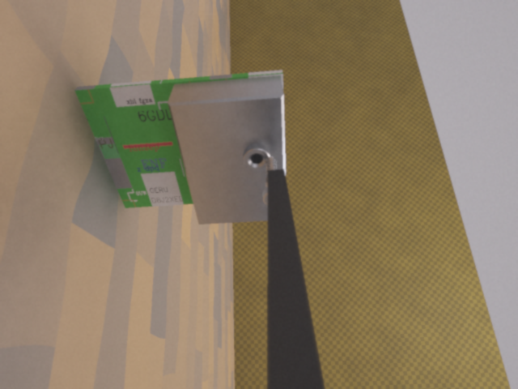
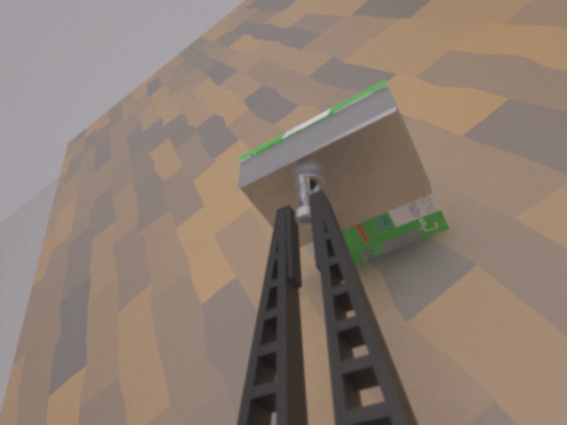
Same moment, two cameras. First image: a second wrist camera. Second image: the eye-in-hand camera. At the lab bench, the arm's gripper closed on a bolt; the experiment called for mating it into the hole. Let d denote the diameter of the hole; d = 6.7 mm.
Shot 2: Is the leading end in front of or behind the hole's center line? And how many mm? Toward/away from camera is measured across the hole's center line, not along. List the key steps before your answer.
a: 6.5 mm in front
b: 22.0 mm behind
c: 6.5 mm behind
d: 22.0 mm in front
Shot 2: leading end at (302, 178), hole at (309, 186)
Shot 1: leading end at (270, 160), hole at (256, 160)
Let g be the gap along the axis, d the offset away from shot 2's camera, and s the offset to the right in shot 2
s ≈ -3.1 mm
In shot 2 it looks -4.2 mm out along the axis: 0.61 g + 0.79 d + 0.01 s = -4.2
In shot 1 it looks 0.4 mm out along the axis: 0.58 g - 0.28 d + 0.76 s = 0.4
Solving: g = 1.6 mm, d = -6.5 mm
=> a

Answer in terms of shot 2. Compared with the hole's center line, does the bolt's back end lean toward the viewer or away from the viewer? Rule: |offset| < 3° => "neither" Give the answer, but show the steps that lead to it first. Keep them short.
If it were straight, the bolt would be seen about 36° from end-on
It's seen about 36° from end-on
Its back end leans 36 - 36 = 0°
=> neither
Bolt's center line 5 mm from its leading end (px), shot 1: (270, 166)
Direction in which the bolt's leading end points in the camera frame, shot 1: [0.00, -0.67, 0.74]
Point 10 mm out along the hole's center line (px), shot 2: (311, 199)
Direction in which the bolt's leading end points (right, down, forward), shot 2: [0.00, -0.67, 0.74]
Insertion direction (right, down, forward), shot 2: [0.00, -0.67, 0.74]
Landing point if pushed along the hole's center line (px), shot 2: (302, 176)
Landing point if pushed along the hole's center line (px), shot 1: (270, 159)
